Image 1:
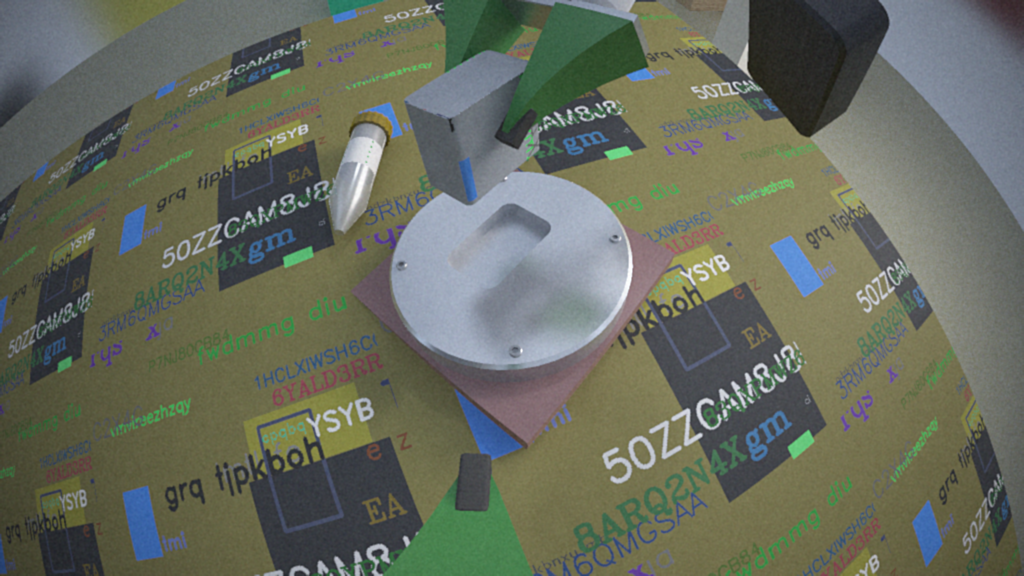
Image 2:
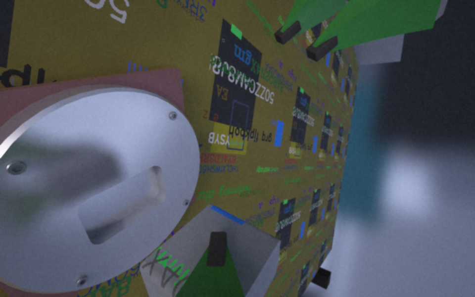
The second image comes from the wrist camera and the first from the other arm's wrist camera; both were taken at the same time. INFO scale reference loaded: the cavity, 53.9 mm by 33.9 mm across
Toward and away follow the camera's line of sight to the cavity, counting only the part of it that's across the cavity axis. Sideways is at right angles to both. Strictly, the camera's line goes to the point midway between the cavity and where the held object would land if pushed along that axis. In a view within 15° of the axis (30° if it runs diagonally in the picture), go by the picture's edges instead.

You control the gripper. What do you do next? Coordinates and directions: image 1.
It's lined up and straight, so push it straight in.
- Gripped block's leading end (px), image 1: (485, 164)
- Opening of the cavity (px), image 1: (499, 242)
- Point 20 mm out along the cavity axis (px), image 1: (495, 217)
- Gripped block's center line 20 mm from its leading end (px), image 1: (478, 127)
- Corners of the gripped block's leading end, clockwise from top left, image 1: (426, 183), (497, 128), (542, 147), (470, 208)
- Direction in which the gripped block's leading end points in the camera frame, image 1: [0.09, 0.54, 0.84]
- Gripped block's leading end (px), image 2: (184, 246)
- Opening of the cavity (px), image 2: (130, 202)
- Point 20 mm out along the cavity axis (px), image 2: (148, 215)
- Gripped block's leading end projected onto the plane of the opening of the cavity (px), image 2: (129, 205)
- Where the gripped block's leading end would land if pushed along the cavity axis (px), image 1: (498, 239)
